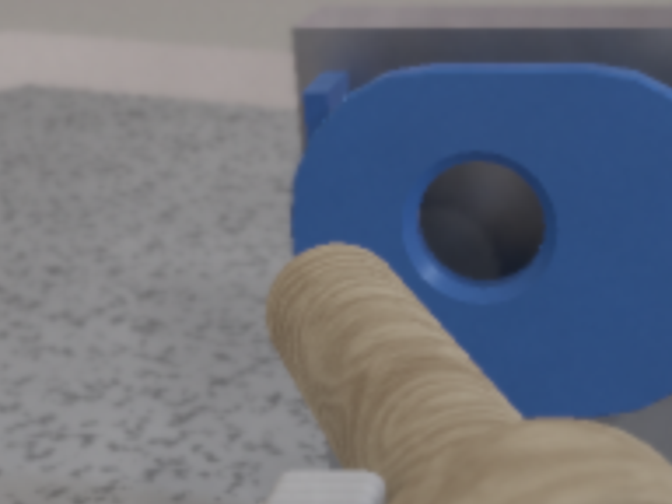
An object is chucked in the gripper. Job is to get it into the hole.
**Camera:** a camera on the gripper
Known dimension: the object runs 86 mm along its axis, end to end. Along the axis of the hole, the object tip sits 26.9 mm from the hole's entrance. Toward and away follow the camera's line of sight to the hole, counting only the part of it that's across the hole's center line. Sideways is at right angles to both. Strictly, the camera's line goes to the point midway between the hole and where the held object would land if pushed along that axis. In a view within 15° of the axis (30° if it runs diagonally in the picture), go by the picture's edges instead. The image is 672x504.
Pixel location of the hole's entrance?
(479, 229)
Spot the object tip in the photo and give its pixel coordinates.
(333, 308)
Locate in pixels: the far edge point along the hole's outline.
(452, 284)
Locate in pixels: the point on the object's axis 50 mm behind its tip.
(453, 476)
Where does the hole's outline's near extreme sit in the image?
(507, 171)
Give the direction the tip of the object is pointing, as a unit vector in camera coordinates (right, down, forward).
[-0.36, -0.38, 0.85]
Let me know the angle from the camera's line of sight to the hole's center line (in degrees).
16°
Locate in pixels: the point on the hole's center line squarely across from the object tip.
(456, 292)
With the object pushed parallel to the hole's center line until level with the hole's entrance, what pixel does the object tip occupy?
(371, 243)
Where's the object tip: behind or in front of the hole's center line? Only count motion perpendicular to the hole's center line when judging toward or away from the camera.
behind
